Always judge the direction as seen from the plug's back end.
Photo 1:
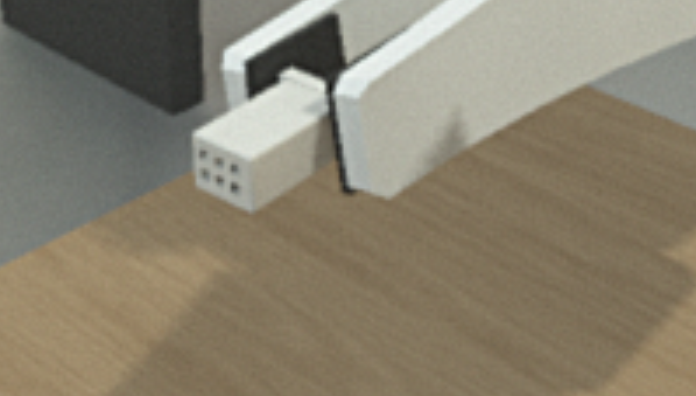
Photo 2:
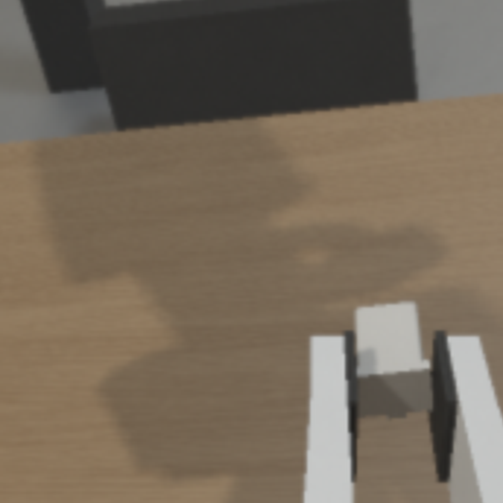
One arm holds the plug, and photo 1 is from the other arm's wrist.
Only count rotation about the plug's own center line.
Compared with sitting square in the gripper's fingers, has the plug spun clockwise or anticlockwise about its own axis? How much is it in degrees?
Anticlockwise, 8.5°
